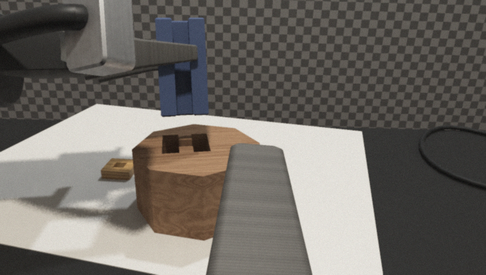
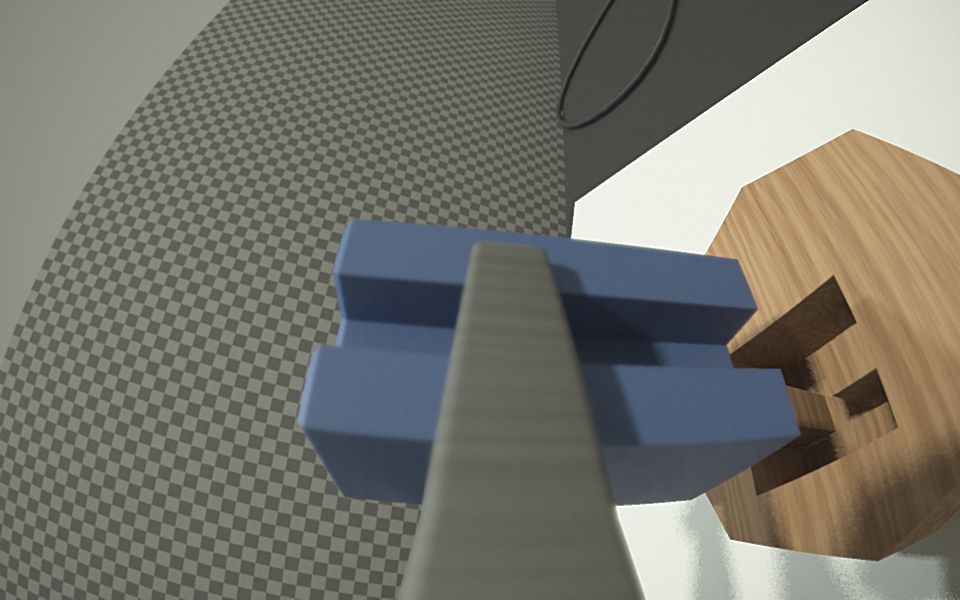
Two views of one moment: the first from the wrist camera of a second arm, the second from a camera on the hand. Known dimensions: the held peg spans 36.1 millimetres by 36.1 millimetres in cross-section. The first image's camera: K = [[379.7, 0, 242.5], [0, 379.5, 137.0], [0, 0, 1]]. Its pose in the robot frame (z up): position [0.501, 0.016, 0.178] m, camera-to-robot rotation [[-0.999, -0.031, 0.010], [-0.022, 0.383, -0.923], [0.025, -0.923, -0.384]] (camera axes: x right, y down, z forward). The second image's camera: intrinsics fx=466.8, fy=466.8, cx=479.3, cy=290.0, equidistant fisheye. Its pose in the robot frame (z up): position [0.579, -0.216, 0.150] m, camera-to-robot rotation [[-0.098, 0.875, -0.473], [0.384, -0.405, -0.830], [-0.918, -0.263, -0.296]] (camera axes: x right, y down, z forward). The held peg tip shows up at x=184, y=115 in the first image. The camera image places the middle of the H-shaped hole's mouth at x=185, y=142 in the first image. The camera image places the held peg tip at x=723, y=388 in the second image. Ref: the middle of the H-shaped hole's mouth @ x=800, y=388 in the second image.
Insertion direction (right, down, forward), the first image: [-0.02, 0.92, 0.38]
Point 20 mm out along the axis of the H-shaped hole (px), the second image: x=751, y=375
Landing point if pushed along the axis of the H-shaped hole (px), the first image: x=185, y=139
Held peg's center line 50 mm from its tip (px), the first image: x=181, y=52
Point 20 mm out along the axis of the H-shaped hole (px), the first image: x=184, y=119
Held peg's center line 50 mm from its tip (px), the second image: x=472, y=380

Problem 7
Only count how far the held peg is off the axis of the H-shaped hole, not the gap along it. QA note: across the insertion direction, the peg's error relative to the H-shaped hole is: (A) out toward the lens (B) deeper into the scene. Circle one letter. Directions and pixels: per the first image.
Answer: B

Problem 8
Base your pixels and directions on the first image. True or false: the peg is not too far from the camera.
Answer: False
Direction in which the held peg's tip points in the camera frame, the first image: [0.04, 0.99, 0.11]

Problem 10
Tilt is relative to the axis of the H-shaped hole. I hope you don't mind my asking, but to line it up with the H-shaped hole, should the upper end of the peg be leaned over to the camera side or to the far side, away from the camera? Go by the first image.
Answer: Camera side

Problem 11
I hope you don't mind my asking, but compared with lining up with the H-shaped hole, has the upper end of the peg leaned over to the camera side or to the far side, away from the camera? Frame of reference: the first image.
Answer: Far side

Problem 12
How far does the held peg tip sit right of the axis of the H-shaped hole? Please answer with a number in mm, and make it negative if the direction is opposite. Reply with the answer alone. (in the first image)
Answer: 0.0
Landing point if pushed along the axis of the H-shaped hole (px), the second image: x=779, y=400

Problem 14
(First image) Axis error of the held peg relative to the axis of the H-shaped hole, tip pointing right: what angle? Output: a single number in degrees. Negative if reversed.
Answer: 1

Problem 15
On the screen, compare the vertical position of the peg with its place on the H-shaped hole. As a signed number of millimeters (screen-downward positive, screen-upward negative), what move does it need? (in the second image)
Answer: -3.7 mm
